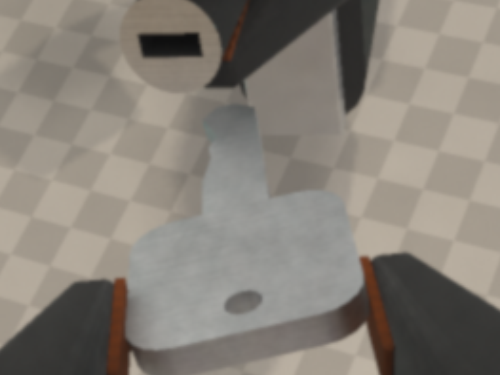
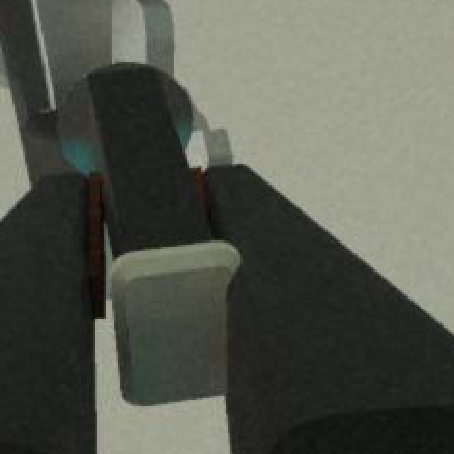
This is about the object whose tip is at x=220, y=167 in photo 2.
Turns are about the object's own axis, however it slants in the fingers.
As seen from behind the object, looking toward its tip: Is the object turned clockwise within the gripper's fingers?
no

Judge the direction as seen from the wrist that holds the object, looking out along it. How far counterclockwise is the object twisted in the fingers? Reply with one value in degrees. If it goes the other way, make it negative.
9

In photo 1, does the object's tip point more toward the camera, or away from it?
away

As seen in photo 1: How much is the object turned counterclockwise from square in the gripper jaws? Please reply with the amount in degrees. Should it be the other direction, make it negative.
9
